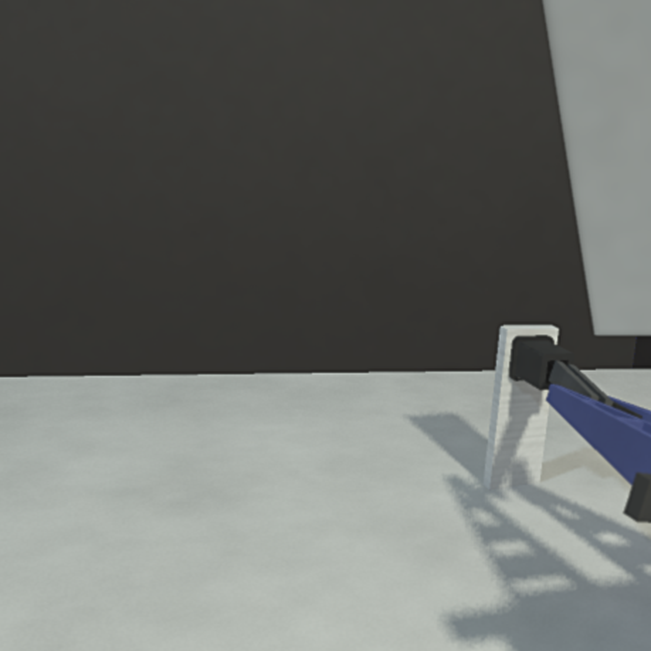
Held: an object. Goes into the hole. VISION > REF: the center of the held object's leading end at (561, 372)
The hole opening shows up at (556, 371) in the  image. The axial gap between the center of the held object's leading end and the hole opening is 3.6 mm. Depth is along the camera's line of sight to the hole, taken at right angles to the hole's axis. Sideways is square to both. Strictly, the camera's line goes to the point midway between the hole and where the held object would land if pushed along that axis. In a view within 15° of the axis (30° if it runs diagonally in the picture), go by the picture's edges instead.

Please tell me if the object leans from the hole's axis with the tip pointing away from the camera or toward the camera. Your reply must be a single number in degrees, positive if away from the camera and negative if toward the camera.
15

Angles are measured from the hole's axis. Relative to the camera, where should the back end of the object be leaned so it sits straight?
Away from the camera

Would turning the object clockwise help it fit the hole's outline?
No.
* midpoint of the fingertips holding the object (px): (576, 397)
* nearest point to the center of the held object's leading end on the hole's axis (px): (561, 374)
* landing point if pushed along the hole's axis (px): (557, 370)
